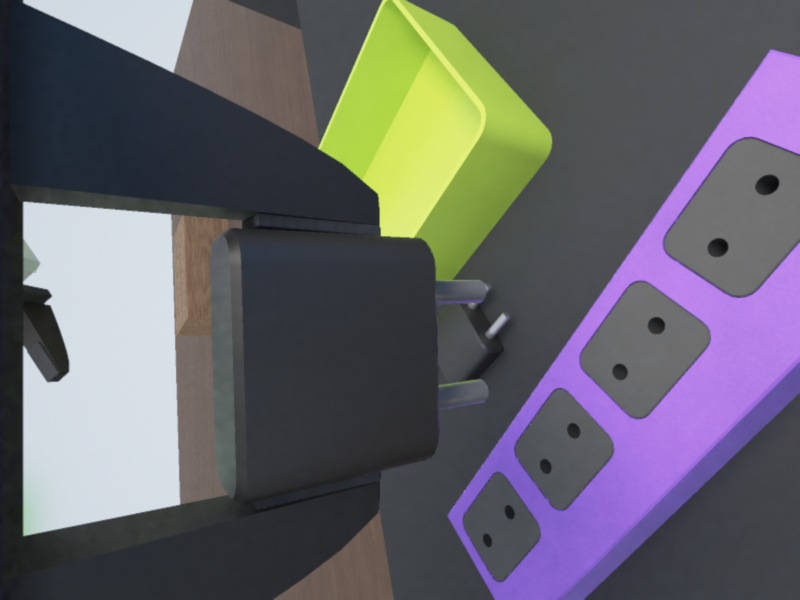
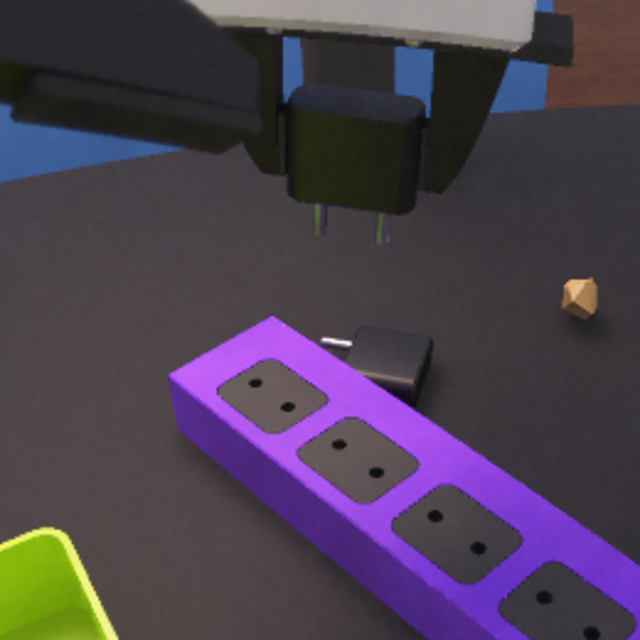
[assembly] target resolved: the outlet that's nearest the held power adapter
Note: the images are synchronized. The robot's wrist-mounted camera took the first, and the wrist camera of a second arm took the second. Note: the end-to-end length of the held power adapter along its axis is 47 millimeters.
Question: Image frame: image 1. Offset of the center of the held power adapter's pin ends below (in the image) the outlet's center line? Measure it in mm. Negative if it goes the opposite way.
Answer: -2.3
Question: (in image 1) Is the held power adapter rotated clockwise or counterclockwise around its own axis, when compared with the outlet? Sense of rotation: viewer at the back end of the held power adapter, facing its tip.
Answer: Counterclockwise
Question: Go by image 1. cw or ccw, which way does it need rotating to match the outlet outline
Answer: cw
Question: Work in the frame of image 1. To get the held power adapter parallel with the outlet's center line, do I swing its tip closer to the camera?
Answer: No
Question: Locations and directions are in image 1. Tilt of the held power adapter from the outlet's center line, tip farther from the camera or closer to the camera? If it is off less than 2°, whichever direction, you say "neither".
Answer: Closer
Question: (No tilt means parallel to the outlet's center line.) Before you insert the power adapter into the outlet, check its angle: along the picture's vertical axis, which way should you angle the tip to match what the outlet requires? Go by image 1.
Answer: Down
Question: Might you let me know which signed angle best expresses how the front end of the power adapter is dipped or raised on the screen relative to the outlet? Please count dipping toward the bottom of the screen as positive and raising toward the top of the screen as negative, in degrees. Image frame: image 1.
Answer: -4°
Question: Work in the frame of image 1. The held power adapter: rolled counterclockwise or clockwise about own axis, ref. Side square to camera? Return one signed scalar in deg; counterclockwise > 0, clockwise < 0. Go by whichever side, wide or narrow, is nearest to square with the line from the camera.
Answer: -7
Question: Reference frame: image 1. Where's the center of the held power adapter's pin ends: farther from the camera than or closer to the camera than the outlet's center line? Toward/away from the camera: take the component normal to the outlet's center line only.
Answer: Closer
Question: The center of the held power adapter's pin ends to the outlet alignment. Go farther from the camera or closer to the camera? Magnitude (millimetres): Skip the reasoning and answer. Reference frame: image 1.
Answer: Farther, 14.0 mm
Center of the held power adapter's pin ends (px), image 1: (481, 340)
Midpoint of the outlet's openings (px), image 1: (637, 349)
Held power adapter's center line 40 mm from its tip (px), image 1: (275, 359)
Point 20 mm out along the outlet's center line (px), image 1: (600, 350)
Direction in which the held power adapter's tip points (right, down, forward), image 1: [0.84, -0.03, 0.53]
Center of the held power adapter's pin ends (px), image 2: (350, 237)
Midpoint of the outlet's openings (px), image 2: (357, 458)
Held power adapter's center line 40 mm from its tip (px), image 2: (355, 123)
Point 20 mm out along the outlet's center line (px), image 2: (356, 416)
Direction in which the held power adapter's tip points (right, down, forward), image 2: [-0.01, 0.64, 0.77]
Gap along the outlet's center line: 81.4 mm
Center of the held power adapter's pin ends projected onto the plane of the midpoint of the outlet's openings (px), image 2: (355, 430)
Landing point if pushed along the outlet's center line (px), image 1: (684, 341)
